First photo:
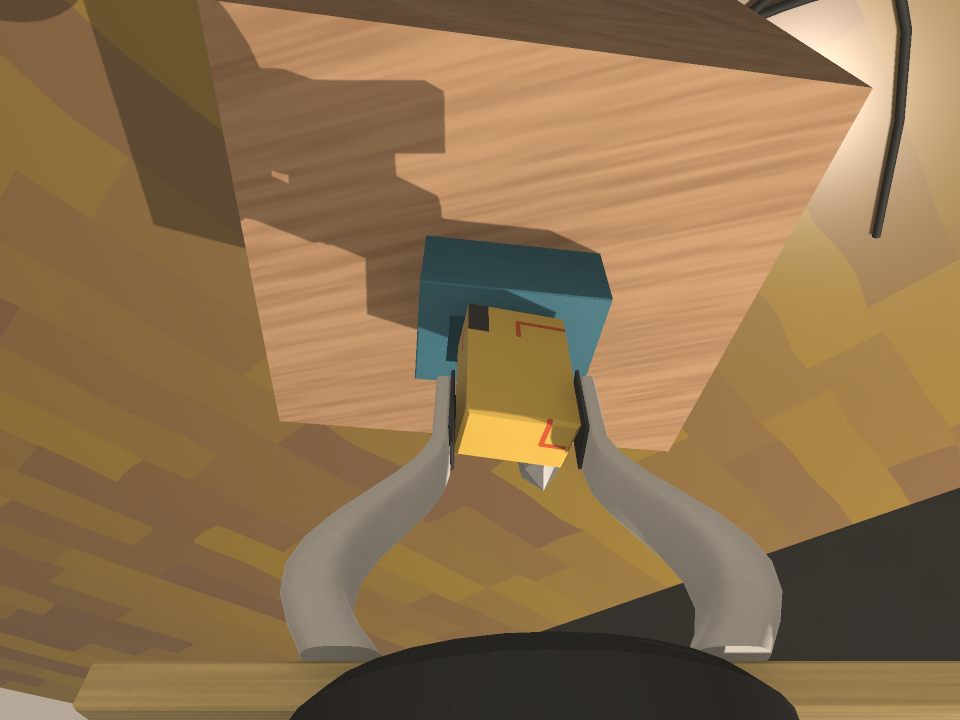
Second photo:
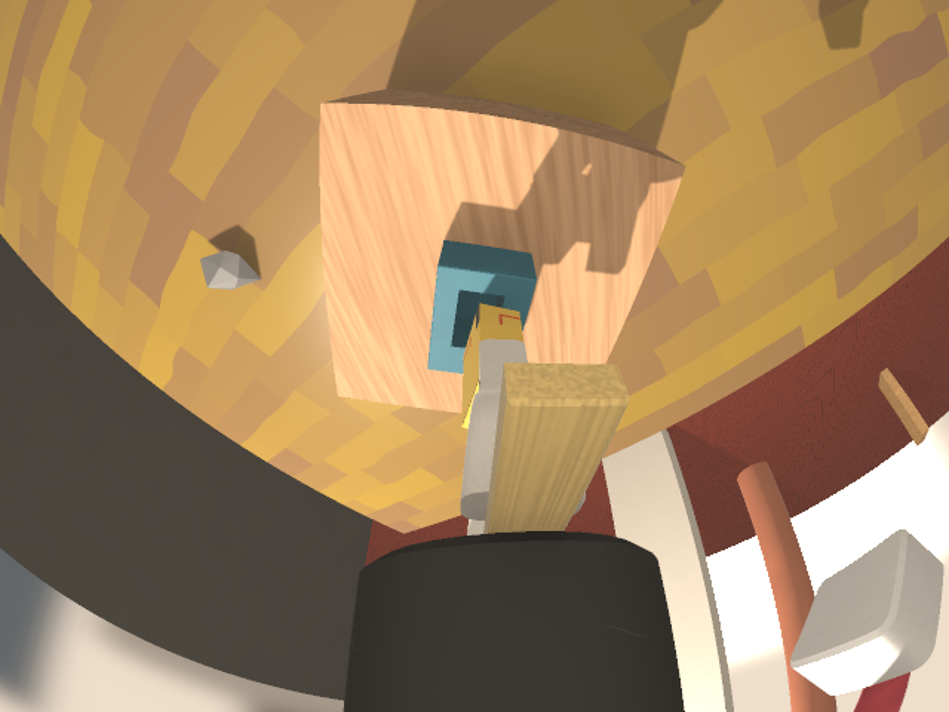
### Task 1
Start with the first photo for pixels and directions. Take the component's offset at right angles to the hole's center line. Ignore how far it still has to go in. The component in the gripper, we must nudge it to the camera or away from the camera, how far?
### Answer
Away from the camera, 4.9 mm.
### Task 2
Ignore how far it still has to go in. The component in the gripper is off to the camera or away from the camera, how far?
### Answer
To the camera, 4.9 mm.
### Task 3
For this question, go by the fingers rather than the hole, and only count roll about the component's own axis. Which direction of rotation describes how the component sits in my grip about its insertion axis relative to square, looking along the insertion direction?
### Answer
Clockwise
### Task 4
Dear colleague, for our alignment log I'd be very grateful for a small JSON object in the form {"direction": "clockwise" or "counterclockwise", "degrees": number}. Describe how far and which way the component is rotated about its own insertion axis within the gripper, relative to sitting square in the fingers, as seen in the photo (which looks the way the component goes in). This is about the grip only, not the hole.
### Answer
{"direction": "clockwise", "degrees": 12}
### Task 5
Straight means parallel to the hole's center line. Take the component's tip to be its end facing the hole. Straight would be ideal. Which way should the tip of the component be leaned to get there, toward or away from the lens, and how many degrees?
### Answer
Toward the lens, 2°
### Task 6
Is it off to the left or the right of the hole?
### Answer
right
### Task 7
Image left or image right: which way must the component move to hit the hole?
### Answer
Image left
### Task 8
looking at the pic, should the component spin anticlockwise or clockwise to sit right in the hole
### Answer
anticlockwise
